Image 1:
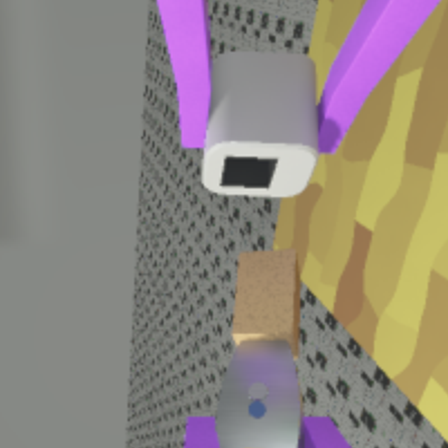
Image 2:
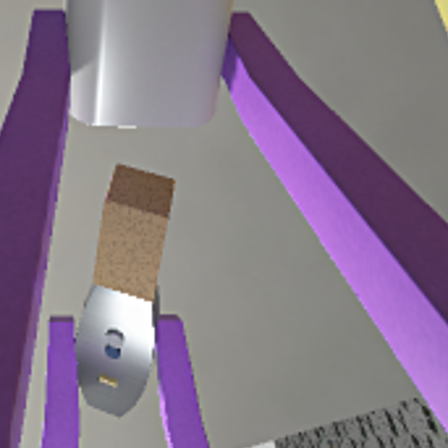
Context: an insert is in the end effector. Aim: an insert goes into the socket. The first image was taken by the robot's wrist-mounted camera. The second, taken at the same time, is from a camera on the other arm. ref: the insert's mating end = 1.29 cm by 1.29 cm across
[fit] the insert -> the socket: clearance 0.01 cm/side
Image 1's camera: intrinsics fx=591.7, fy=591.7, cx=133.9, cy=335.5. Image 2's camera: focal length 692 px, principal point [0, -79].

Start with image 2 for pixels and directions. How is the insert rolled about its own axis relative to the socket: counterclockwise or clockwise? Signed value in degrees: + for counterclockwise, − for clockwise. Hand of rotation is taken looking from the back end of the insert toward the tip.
18
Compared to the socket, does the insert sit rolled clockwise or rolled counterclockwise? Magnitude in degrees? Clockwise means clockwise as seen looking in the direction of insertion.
Counterclockwise, 18°
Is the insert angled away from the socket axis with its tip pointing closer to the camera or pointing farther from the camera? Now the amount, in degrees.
Farther, 7°
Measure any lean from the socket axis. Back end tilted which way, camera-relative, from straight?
Toward the camera.
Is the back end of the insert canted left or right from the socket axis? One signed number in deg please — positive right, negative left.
-3
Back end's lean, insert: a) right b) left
b
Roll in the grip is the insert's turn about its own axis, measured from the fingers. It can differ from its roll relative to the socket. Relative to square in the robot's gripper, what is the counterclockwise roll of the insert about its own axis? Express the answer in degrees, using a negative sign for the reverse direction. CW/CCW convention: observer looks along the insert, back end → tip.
17
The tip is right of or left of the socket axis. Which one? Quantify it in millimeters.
Right, 5.8 mm
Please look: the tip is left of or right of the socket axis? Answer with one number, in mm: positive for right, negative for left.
5.8
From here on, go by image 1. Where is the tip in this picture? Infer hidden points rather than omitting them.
[270, 265]
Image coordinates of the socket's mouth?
[248, 172]
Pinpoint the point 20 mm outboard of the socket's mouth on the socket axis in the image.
[246, 242]
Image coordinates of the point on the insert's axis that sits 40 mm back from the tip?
[261, 423]
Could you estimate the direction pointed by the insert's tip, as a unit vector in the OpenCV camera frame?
[0.15, -0.89, 0.44]
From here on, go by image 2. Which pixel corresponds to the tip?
[141, 189]
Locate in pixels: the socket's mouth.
[121, 88]
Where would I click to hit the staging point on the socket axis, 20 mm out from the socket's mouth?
[114, 166]
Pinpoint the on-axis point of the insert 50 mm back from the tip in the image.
[112, 363]
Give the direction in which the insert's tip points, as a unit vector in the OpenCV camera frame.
[0.07, -0.94, -0.33]
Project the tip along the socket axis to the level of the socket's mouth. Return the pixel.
[152, 90]
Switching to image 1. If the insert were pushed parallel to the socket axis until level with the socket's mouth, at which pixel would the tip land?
[271, 173]
